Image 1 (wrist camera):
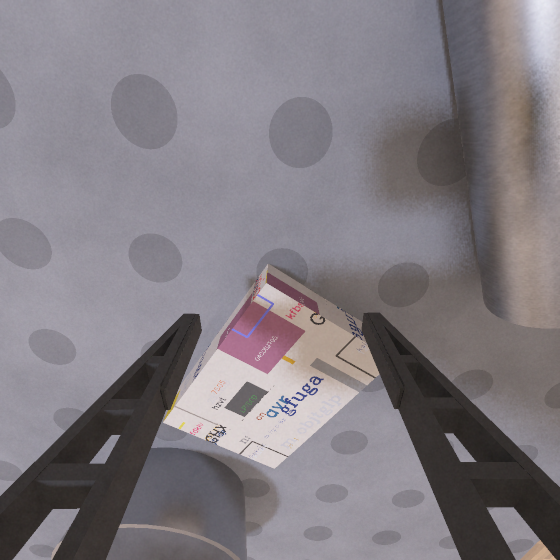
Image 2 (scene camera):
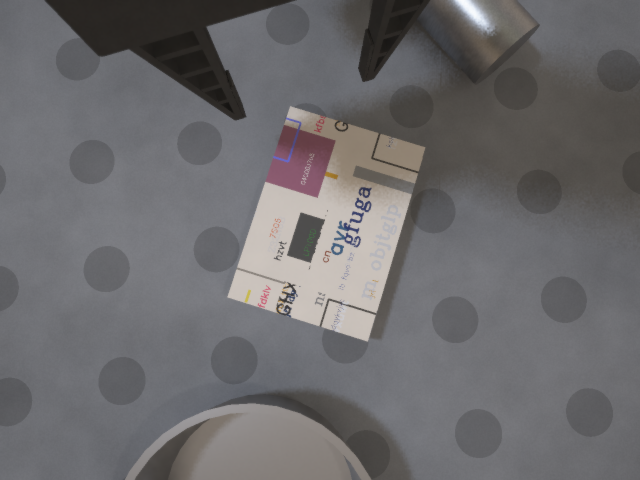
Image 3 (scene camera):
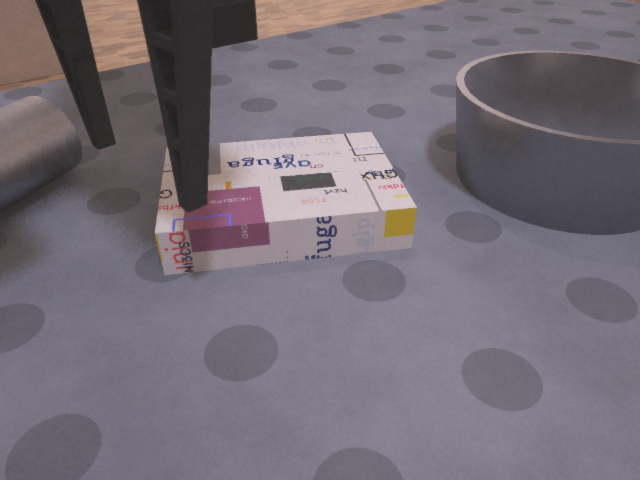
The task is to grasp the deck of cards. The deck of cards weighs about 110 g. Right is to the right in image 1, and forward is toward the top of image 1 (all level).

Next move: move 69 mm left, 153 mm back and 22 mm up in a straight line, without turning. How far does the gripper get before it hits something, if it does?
All the way
